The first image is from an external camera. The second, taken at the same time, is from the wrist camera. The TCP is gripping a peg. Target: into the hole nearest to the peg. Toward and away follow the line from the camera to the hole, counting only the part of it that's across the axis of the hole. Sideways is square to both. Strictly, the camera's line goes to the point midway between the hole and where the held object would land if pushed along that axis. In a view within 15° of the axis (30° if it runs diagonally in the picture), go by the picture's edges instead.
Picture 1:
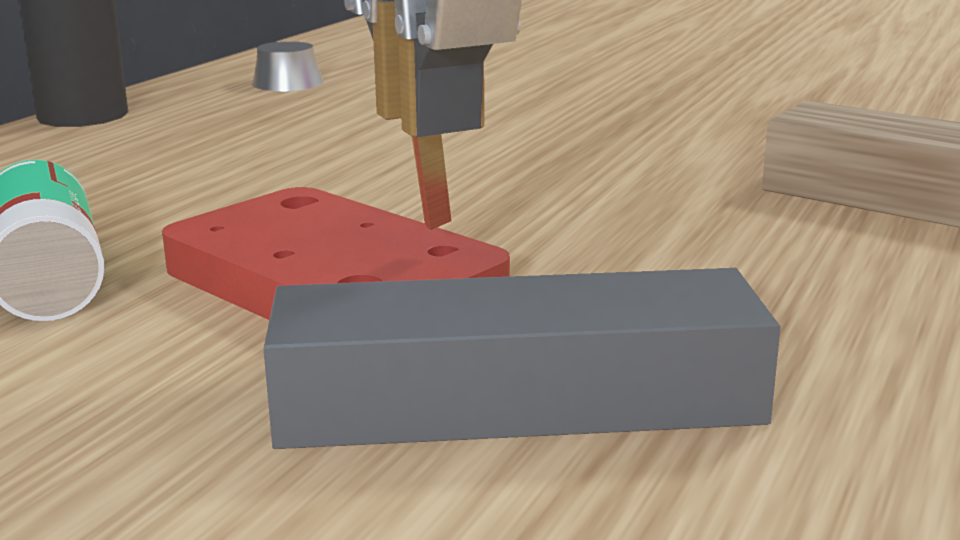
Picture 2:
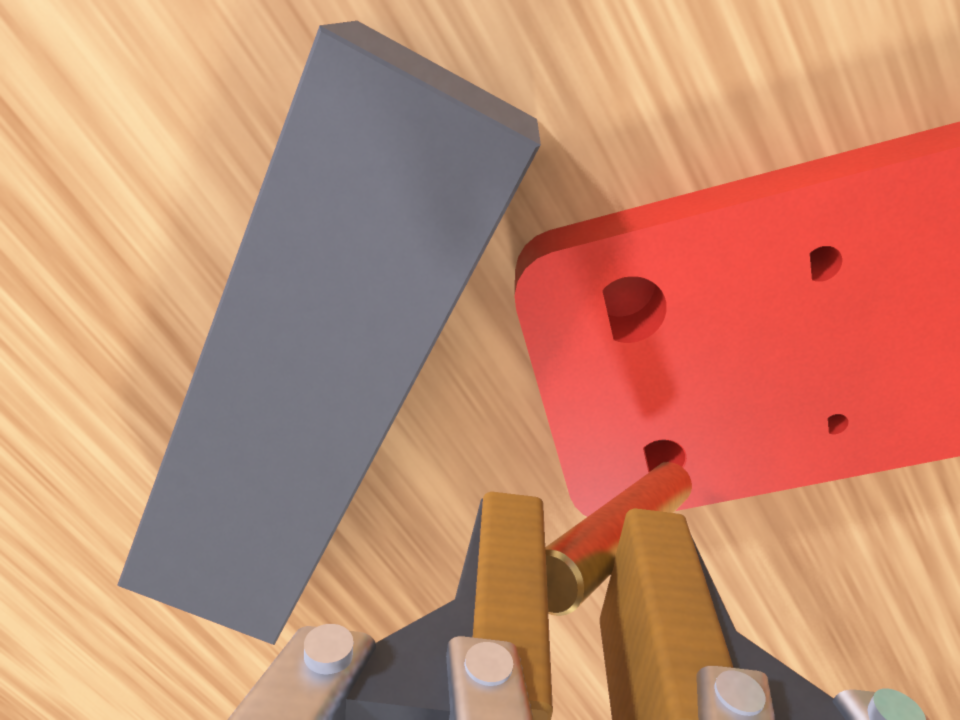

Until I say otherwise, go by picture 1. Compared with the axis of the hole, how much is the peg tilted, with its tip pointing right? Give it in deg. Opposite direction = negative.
4

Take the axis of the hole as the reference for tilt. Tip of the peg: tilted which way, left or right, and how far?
4° to the right

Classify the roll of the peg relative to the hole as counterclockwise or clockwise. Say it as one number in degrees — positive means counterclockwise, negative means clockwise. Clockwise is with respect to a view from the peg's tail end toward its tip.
-22

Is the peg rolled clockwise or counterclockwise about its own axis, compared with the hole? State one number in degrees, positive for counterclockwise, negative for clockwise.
-22

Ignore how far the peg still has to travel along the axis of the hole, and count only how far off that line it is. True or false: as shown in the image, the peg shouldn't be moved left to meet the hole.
True

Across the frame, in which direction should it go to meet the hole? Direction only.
right

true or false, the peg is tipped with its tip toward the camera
false

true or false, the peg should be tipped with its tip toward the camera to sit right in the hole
true

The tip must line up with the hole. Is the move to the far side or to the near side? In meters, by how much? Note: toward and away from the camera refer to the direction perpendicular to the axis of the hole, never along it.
0.0010 m to the far side

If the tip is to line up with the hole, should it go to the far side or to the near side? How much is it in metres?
0.0010 m to the far side
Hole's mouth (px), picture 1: (442, 250)
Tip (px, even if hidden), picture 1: (438, 221)
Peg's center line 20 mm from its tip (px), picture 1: (432, 180)
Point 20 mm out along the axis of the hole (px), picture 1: (441, 189)
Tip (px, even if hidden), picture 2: (670, 483)
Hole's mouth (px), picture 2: (661, 459)
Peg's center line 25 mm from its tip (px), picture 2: (630, 516)
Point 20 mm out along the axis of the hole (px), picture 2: (681, 522)
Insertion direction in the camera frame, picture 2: [0.05, -0.45, 0.89]
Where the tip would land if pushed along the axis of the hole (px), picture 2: (661, 453)
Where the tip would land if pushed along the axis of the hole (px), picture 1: (438, 251)
